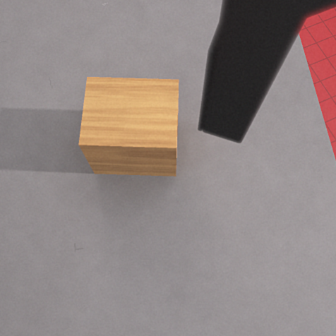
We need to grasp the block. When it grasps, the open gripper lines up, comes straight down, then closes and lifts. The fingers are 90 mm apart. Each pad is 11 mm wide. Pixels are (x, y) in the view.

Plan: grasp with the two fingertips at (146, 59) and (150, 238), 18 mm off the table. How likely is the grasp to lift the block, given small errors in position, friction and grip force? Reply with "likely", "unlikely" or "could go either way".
likely
